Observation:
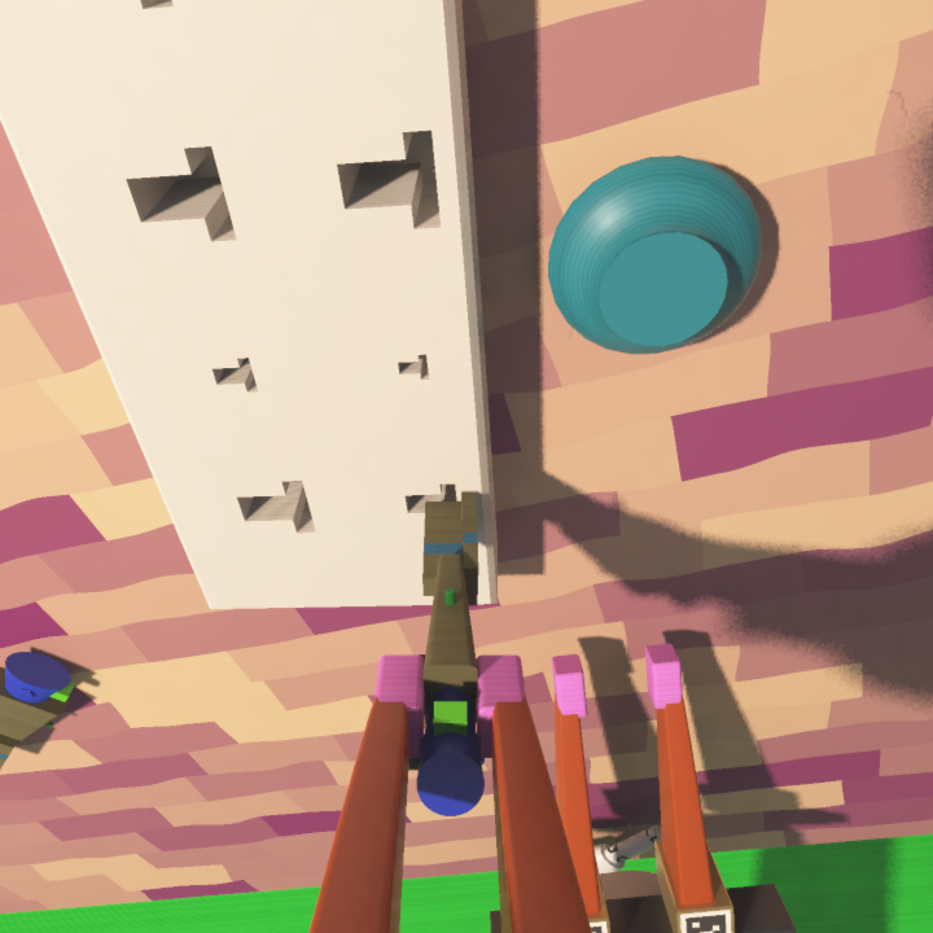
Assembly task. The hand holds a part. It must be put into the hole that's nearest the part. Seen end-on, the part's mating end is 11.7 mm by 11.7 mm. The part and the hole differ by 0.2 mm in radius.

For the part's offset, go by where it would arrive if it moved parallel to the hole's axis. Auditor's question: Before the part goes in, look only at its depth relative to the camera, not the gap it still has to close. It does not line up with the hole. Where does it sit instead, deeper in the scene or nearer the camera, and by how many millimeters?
Deeper in the scene, 1 mm

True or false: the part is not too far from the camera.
False

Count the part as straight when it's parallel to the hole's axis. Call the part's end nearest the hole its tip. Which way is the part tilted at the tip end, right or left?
Left

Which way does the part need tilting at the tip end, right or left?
Right

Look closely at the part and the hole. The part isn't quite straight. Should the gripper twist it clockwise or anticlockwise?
anticlockwise

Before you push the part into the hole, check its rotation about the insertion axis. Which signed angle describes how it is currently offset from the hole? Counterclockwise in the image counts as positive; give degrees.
-5°

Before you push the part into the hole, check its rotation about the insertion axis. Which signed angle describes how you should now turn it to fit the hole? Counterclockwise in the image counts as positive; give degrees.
+5°

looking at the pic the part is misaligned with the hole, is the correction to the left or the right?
to the left
